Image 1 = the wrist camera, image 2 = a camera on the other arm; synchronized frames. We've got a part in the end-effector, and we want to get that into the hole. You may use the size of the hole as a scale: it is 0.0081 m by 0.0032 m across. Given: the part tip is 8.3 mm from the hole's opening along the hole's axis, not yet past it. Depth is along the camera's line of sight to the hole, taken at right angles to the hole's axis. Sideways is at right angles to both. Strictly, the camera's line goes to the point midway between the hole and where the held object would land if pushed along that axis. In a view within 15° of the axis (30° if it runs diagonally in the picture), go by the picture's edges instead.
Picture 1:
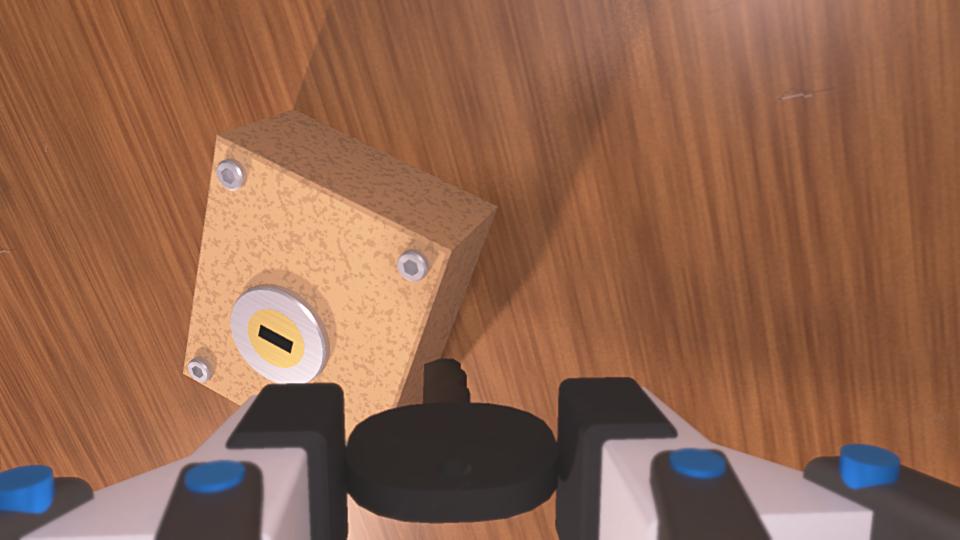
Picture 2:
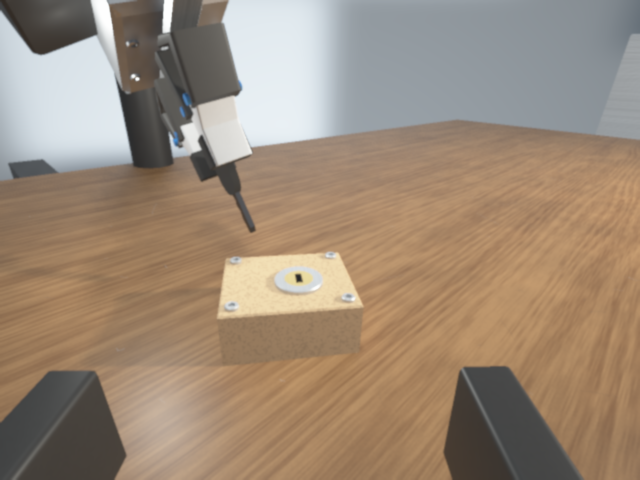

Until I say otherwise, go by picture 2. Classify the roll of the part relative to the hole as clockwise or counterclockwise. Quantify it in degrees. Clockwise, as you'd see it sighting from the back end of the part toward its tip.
21° counterclockwise

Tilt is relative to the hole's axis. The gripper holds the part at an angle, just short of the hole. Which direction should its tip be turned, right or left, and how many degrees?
Left, 22 degrees

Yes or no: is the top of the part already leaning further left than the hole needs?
yes

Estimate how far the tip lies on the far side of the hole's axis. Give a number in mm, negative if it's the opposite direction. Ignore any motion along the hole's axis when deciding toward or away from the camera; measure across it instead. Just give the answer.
36

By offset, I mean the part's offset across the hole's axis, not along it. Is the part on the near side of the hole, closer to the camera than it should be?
No

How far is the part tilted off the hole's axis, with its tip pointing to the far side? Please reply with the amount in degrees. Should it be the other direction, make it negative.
-18

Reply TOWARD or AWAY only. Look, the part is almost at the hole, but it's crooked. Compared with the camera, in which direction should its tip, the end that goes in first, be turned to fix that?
AWAY
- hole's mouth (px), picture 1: (275, 338)
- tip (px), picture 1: (446, 366)
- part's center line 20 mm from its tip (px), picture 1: (449, 408)
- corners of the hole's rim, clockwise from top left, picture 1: (260, 324), (293, 341), (290, 353), (258, 336)
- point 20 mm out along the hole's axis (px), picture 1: (210, 390)
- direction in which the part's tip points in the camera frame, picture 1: [-0.07, -0.18, 0.98]
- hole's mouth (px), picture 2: (298, 278)
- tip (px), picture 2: (253, 232)
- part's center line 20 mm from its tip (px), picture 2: (237, 197)
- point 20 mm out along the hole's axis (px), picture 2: (298, 239)
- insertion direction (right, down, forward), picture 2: [-0.03, 0.90, 0.43]
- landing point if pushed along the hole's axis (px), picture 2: (253, 245)
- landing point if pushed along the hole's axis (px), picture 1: (463, 343)

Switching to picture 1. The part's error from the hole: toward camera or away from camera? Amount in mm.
Toward camera, 33 mm.

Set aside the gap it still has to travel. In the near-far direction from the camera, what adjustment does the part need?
Move it farther from the camera.
